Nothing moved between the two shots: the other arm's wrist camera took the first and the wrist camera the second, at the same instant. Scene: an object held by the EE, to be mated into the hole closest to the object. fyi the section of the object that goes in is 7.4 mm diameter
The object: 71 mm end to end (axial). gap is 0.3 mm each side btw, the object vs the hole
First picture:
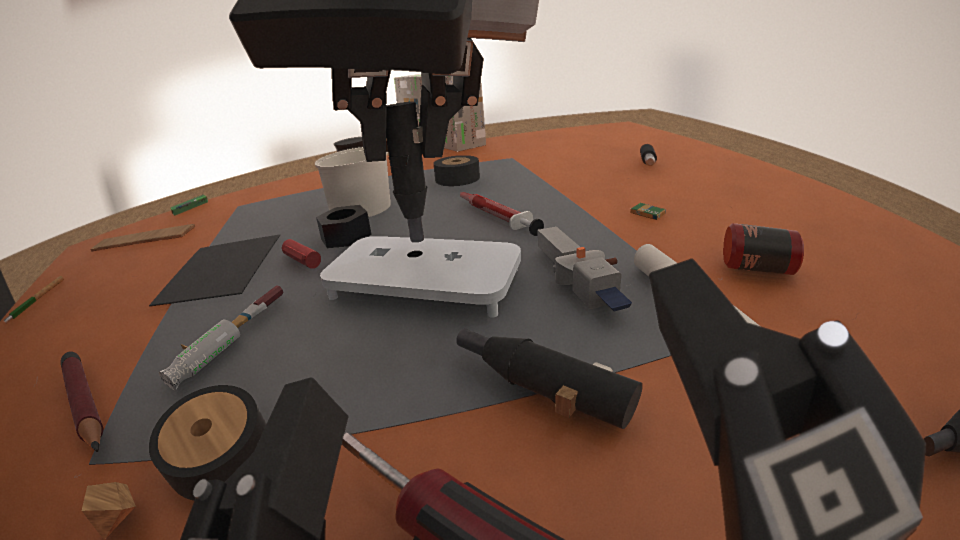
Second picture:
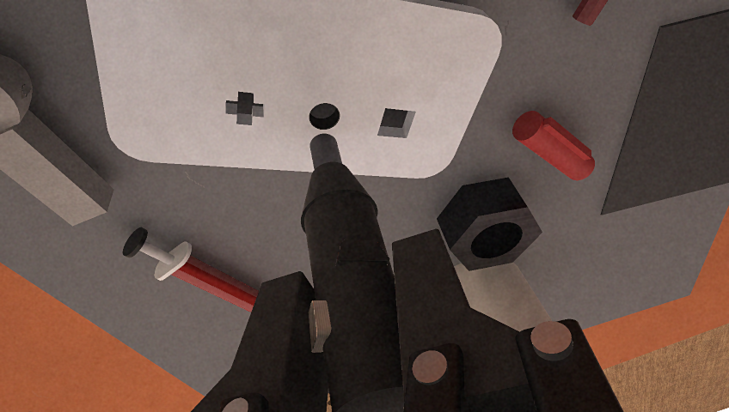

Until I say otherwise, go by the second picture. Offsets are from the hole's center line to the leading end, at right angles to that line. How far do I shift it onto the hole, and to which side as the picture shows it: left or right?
2 mm to the right
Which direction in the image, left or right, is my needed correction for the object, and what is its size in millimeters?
Right, 2 mm
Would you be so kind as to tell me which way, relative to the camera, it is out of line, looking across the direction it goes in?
Away from the camera
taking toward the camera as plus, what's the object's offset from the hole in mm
-5 mm
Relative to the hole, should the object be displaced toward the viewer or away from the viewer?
Toward the viewer
